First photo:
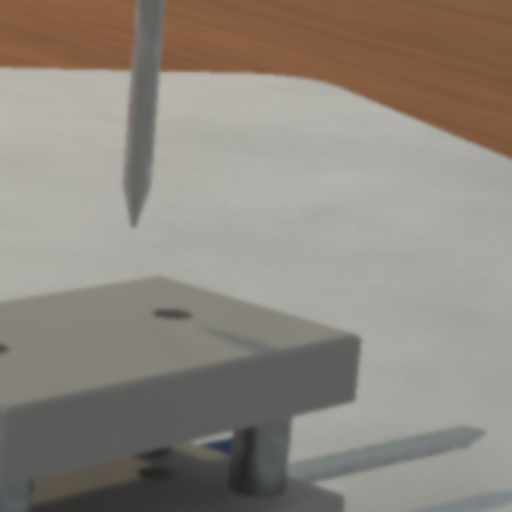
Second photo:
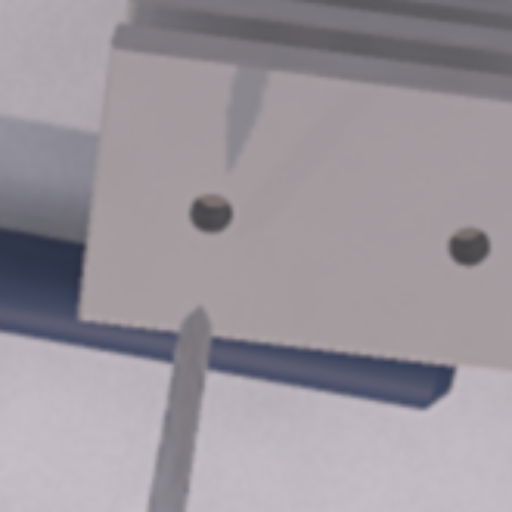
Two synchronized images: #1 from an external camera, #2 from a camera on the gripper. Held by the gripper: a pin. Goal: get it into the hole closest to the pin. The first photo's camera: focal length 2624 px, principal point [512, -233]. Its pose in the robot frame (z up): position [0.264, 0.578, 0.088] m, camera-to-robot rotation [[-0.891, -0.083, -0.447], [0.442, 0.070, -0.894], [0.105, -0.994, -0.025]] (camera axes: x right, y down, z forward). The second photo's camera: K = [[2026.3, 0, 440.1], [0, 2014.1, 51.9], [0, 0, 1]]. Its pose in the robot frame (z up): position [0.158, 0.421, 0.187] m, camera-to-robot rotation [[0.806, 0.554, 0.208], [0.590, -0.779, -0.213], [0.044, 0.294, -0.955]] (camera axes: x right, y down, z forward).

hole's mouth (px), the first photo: [172, 314]
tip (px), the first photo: [133, 227]
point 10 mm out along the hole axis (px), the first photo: [184, 200]
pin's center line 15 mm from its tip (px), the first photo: [146, 58]
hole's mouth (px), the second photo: [211, 213]
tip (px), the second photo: [200, 307]
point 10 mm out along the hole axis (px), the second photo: [202, 261]
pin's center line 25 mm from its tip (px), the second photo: [173, 470]
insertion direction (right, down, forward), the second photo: [-0.04, -0.29, 0.95]
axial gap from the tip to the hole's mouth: 0.0065 m
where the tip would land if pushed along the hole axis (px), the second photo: [205, 274]
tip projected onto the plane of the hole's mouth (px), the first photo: [126, 300]

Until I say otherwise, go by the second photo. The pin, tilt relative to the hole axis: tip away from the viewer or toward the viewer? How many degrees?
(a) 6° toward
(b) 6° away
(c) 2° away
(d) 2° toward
d

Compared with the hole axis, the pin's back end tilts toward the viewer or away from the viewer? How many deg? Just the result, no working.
away, 2°

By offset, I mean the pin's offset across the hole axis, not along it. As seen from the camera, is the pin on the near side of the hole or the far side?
far

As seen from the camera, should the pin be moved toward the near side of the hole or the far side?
near
